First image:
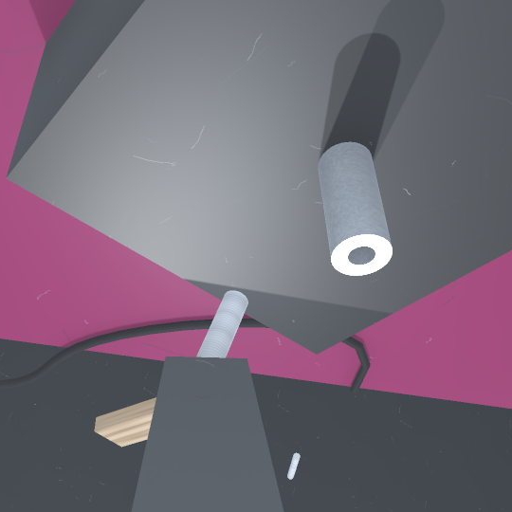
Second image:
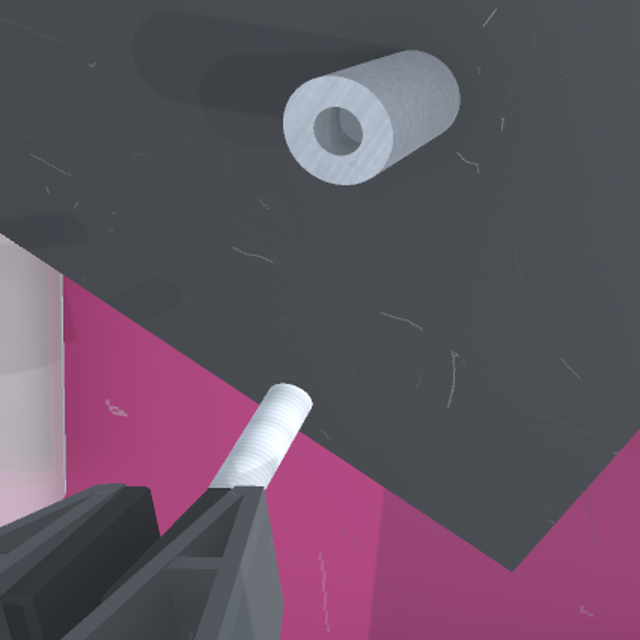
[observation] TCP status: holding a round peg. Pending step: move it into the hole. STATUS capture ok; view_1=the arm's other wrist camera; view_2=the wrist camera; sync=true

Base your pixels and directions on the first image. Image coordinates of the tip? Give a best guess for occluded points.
(236, 299)

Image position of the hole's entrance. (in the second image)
(338, 131)

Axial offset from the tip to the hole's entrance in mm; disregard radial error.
14.7 mm

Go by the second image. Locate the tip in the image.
(290, 399)

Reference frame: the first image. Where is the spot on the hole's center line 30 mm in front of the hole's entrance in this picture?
(384, 382)

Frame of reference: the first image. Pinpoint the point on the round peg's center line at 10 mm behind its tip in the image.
(218, 339)

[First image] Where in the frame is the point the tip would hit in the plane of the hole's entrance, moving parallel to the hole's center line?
(234, 241)

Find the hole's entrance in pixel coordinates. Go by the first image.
(361, 255)

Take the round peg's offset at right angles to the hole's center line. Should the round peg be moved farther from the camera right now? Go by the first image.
Yes

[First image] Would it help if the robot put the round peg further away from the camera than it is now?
Yes

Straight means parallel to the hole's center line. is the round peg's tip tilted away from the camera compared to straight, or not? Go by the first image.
yes

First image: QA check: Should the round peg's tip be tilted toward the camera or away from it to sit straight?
The tip should be tilted 8° toward the camera.

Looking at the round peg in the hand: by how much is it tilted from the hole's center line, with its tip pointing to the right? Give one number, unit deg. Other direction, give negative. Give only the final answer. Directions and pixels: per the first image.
18

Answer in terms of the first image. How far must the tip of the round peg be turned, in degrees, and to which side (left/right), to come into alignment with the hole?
18 degrees, left

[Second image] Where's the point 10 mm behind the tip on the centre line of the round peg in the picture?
(248, 470)

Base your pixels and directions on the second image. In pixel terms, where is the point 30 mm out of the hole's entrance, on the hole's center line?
(199, 195)

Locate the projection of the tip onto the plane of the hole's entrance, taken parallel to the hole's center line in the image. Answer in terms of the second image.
(342, 345)
